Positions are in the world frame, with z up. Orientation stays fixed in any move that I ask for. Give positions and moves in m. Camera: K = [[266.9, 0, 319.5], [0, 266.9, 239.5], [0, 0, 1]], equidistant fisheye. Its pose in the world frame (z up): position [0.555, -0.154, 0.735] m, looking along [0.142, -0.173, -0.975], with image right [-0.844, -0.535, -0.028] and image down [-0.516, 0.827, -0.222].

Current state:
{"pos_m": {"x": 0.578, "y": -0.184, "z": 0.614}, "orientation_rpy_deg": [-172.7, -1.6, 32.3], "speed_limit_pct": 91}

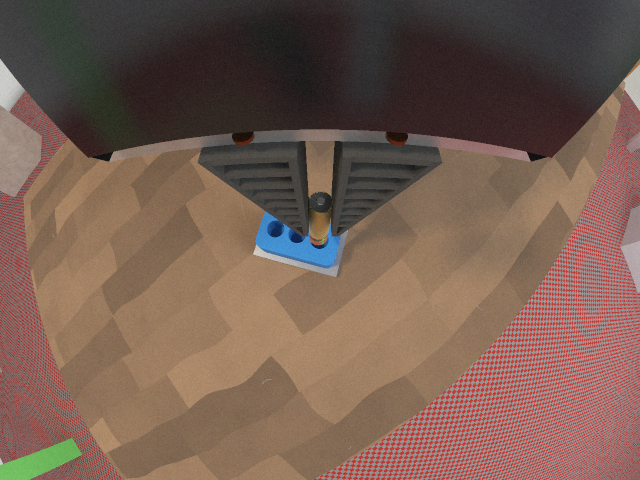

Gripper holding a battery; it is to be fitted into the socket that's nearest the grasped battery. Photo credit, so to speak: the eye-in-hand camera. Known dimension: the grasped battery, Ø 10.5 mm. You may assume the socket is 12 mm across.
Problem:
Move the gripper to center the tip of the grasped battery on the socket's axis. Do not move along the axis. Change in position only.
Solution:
{"x": 0.002, "y": -0.003, "z": 0.000}
